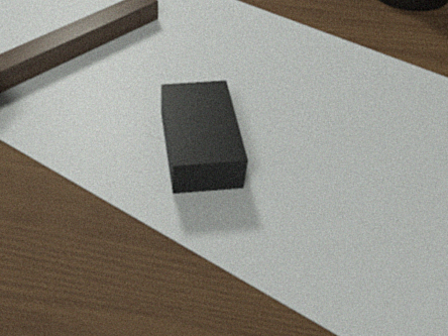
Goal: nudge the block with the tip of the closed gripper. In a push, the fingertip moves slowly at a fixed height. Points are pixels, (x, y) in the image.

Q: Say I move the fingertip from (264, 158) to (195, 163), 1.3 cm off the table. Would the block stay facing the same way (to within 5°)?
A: No.
